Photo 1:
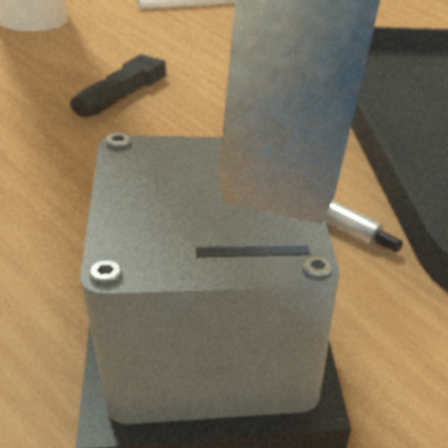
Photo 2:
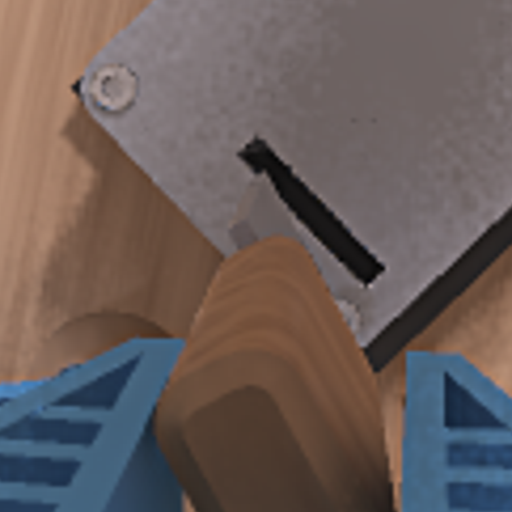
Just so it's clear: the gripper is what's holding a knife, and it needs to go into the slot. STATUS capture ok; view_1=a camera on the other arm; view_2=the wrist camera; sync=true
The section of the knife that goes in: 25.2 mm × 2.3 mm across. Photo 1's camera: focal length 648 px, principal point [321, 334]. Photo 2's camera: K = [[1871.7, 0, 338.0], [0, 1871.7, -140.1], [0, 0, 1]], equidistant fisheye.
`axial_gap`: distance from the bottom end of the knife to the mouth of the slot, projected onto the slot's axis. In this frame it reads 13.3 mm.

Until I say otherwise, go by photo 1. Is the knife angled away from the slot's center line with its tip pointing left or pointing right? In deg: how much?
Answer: left, 4.9°
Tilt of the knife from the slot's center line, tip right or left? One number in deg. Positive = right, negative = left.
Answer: -4.9
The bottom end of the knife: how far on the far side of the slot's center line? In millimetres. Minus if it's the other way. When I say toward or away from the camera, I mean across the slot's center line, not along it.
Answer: -2.7
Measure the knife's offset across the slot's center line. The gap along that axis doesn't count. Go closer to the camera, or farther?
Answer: Farther.
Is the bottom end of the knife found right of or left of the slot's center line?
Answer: right
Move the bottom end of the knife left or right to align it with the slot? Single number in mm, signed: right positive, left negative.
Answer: -3.9
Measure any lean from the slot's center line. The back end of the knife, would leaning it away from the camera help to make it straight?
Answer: No
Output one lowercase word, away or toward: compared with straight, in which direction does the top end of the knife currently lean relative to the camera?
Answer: away
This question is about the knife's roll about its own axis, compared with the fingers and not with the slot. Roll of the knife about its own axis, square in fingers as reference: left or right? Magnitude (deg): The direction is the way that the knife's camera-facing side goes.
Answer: right, 30.5°
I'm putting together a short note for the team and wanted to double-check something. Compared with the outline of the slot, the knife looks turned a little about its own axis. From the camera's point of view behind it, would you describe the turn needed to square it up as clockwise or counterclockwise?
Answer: Counterclockwise
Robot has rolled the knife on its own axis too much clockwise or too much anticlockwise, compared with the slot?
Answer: clockwise
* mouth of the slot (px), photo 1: [253, 250]
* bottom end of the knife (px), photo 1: [272, 211]
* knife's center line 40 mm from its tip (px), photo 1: [303, 24]
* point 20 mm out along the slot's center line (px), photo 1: [256, 177]
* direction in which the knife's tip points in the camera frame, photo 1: [-0.19, 0.73, 0.66]
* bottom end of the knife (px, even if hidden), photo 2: [303, 251]
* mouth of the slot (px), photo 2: [311, 211]
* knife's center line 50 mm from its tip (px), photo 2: [298, 302]
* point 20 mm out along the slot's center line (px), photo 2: [297, 220]
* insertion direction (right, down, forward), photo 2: [0.08, 0.13, 0.99]
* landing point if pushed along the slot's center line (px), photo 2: [312, 244]
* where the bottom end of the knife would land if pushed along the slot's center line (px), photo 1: [269, 258]
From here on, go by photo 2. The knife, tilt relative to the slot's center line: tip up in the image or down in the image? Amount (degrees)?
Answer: up, 2.3°
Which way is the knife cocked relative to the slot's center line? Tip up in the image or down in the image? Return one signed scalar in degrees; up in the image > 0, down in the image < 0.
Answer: 2.3
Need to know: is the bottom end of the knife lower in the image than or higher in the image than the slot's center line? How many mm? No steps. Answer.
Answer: lower, 4.7 mm
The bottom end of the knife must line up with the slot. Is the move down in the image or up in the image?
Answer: up
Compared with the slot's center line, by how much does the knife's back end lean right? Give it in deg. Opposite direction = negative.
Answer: 5.1
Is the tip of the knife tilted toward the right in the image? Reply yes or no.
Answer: no
